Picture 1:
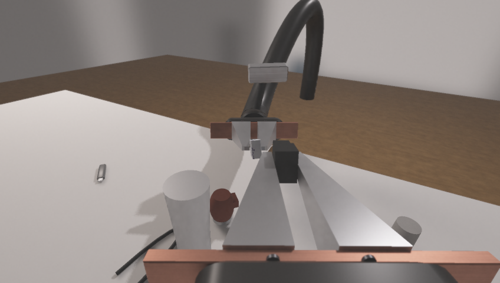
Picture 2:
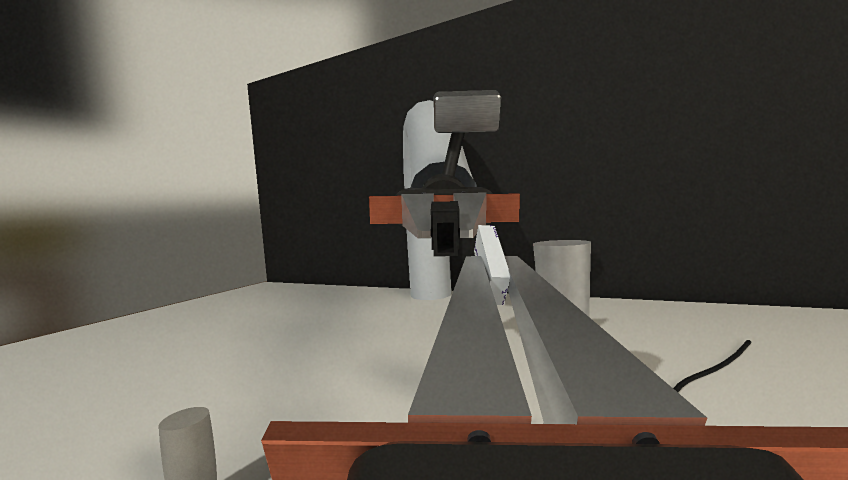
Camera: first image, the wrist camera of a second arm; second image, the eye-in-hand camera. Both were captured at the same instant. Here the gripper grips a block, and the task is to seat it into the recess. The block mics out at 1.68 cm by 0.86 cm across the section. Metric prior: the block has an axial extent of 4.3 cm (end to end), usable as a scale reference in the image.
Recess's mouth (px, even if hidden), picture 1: [280, 152]
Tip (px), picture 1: [256, 149]
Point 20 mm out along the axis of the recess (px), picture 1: [277, 145]
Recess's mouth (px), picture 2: [445, 237]
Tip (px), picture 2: [483, 238]
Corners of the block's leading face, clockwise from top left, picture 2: [478, 224], [494, 225], [489, 251], [473, 250]
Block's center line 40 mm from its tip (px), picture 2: [496, 286]
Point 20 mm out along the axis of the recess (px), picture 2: [446, 250]
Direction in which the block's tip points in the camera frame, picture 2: [-0.01, -0.55, 0.84]
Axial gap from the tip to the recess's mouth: 5.0 mm
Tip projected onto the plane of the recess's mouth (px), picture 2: [483, 235]
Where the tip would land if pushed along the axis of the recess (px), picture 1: [256, 151]
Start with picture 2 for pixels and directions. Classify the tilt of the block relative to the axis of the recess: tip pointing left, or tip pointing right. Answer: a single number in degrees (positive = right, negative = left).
0
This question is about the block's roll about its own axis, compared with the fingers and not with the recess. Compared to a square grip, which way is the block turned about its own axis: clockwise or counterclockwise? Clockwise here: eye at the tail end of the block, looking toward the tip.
Clockwise
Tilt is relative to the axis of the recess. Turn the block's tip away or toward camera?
away
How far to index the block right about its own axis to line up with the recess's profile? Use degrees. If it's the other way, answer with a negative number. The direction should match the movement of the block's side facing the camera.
-5
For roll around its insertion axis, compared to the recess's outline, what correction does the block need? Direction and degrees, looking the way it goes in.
Counterclockwise 5°
